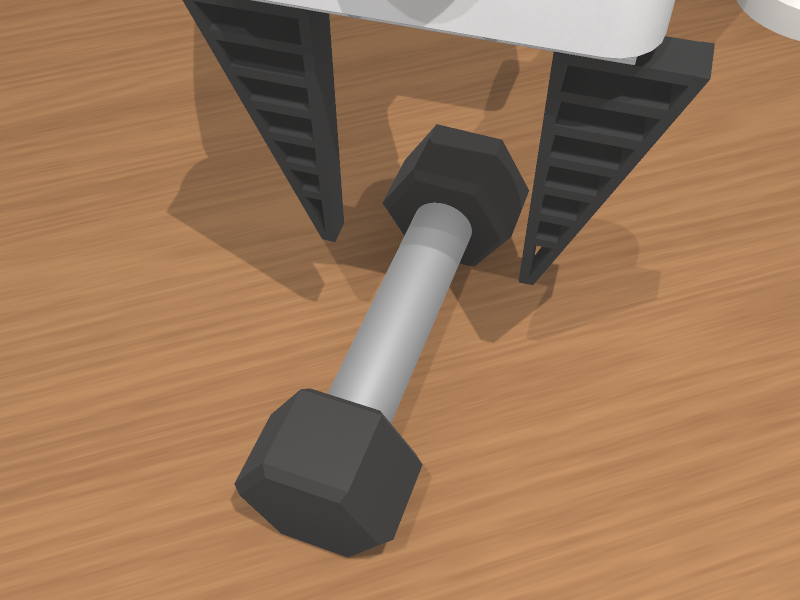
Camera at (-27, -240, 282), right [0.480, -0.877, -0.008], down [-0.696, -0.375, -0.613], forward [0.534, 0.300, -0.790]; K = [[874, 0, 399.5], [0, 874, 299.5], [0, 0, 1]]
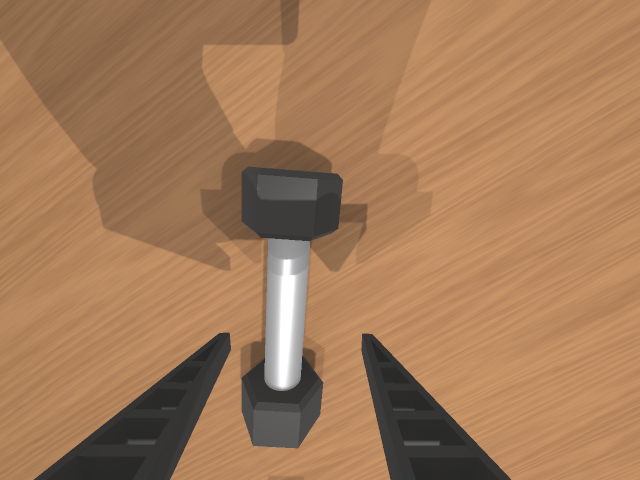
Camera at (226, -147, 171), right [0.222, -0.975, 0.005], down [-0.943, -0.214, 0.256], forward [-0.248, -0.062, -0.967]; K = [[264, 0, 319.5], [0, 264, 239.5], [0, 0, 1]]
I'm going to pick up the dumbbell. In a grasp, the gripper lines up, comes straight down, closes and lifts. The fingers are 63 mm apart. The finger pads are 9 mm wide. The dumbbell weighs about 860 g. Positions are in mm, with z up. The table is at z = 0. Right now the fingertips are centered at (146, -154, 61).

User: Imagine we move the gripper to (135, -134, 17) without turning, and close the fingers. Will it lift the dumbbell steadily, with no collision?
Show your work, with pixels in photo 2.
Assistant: Open fingertips: (217, 306) and (315, 307)
Their height above the table: 17 mm
Way in: clear.
The fingers overlap it by 19 mm from their tips.
Width at the pads: 23 mm
Once gripped, the pads press on it head-on.
Weight: about 860 g
Center of mass: (286, 309), 2 mm horizontally from the middle of where it's gripped
The pads can hold that.
Answer: Yes.

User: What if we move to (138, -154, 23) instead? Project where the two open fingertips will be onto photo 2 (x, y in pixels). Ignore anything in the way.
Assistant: (248, 313) and (349, 313)

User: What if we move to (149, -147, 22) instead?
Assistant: (239, 294) and (341, 295)

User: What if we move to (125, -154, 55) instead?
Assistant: (228, 367) and (349, 367)

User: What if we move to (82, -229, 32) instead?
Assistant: (343, 417) and (439, 417)

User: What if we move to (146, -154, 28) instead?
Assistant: (247, 307) and (352, 308)

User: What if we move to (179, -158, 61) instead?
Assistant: (249, 279) and (389, 280)
